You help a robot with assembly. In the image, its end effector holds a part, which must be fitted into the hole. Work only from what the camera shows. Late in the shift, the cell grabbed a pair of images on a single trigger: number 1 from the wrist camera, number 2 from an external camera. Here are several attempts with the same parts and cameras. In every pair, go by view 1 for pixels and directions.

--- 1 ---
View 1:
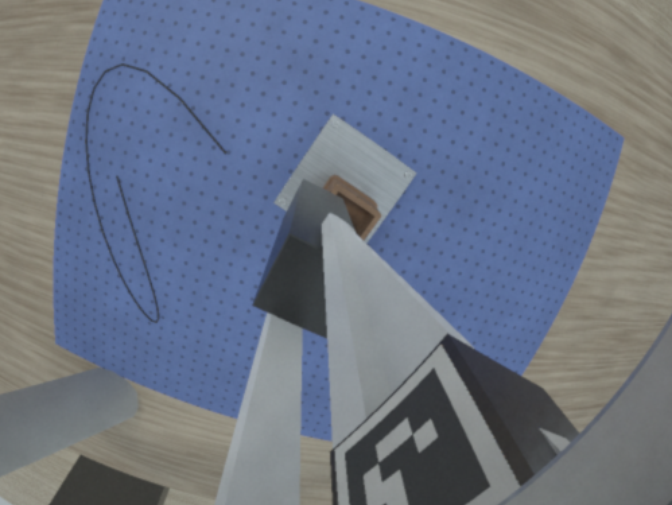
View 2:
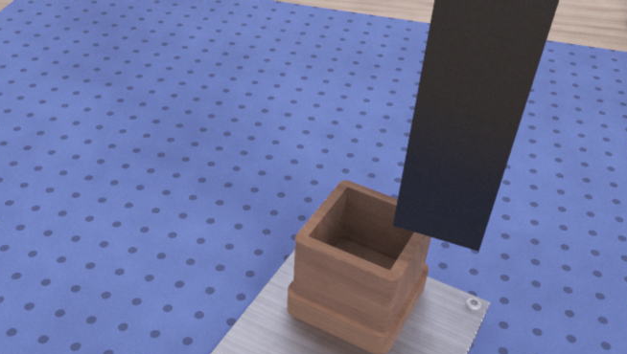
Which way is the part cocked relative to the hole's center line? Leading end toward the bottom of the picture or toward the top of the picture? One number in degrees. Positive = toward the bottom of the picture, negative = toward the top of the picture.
0
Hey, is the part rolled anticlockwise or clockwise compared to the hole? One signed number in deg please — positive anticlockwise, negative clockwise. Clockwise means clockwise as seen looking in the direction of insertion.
7
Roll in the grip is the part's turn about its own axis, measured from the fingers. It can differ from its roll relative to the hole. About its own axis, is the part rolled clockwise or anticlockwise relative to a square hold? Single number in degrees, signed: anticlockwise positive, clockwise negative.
7
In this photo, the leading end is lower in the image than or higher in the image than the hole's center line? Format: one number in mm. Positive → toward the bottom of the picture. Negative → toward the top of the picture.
-14.5
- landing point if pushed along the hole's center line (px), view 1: [313, 201]

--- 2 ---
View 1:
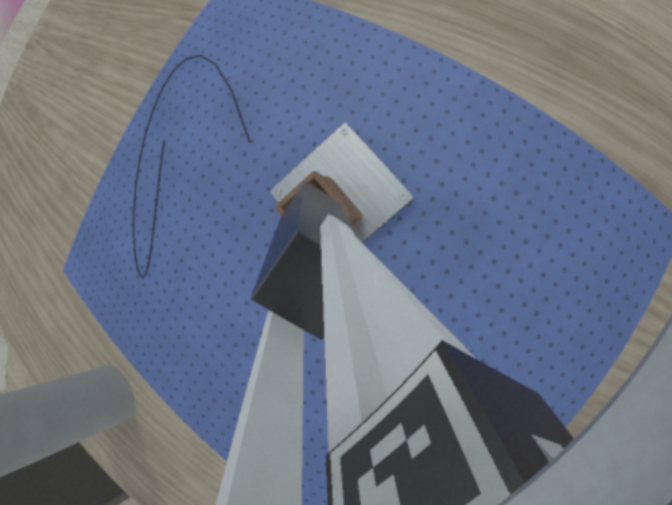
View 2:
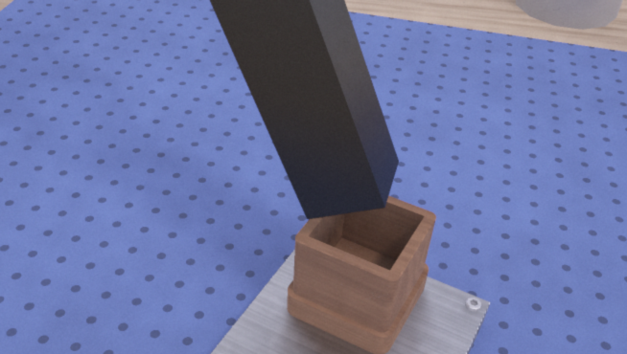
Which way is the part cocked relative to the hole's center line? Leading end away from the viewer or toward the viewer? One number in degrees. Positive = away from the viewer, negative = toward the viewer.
23
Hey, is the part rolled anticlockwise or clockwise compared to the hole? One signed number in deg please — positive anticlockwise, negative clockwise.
14
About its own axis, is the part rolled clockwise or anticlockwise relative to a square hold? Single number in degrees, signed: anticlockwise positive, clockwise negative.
0
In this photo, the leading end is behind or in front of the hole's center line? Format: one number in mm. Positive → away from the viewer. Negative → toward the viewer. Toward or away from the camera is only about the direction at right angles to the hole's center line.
-6.2
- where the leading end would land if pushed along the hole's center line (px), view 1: [318, 212]

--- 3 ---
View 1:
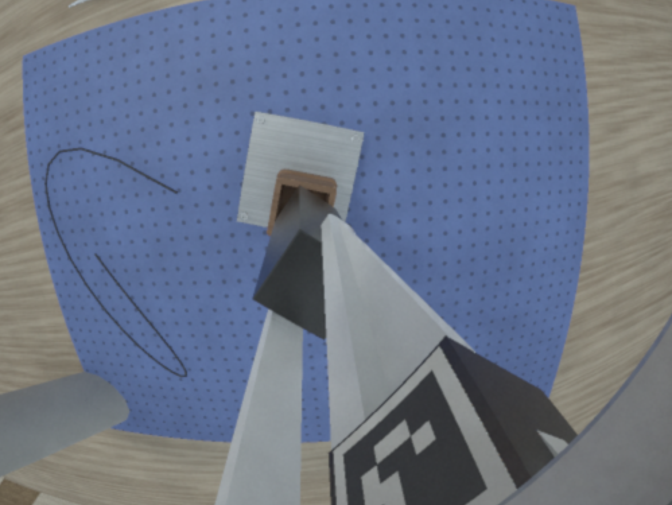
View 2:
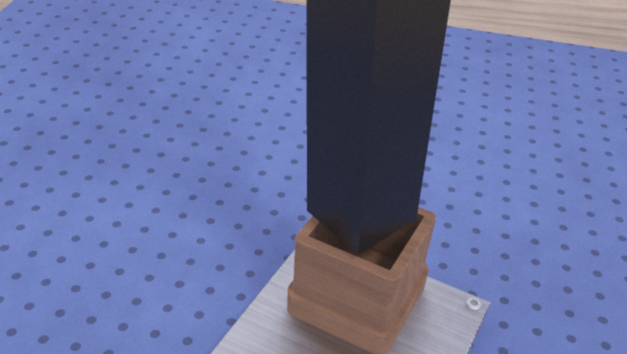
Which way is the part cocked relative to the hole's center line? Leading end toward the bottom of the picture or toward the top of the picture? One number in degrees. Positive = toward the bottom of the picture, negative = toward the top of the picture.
1
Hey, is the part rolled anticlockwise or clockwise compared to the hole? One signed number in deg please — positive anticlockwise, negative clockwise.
-23
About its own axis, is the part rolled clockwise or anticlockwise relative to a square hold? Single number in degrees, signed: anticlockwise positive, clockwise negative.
0
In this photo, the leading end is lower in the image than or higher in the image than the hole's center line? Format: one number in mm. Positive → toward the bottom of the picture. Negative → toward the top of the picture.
0.5
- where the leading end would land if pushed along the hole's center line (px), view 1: [305, 213]
